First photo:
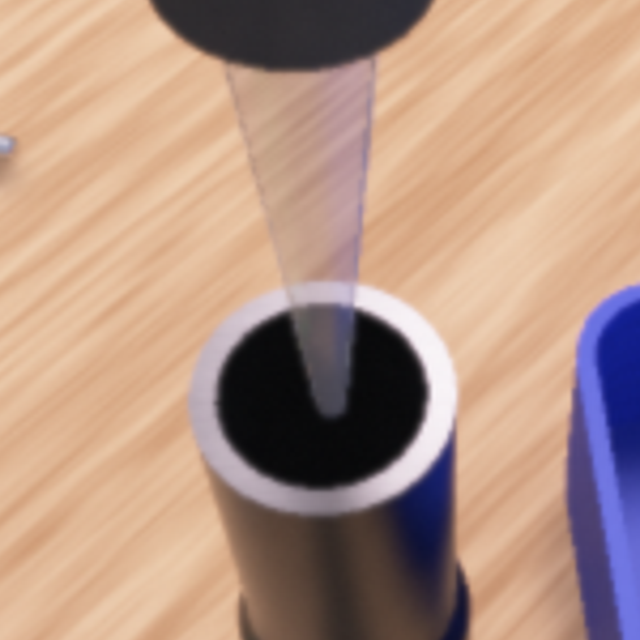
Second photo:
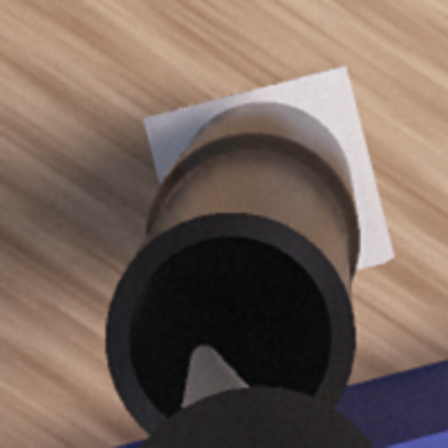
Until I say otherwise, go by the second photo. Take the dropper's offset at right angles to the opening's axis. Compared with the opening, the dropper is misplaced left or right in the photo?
Left
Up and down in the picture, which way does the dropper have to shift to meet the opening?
Up
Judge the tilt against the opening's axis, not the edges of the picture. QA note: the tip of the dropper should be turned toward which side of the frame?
Right
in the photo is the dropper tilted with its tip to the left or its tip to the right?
left
